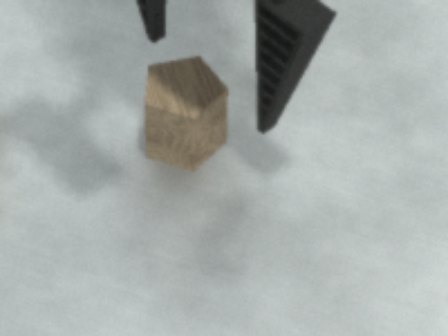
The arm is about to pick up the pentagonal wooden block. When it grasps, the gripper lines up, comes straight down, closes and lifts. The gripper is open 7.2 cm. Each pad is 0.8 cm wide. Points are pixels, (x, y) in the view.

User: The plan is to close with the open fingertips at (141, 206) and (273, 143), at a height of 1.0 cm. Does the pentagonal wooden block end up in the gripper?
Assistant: No
